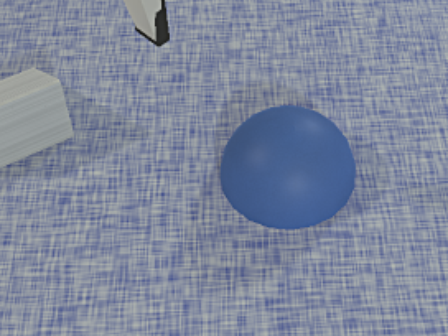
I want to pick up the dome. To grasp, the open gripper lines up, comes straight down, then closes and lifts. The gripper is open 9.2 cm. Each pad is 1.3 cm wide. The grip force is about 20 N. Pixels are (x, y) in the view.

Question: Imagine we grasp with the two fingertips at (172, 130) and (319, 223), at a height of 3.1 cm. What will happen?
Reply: The fingers miss it, and close on air.
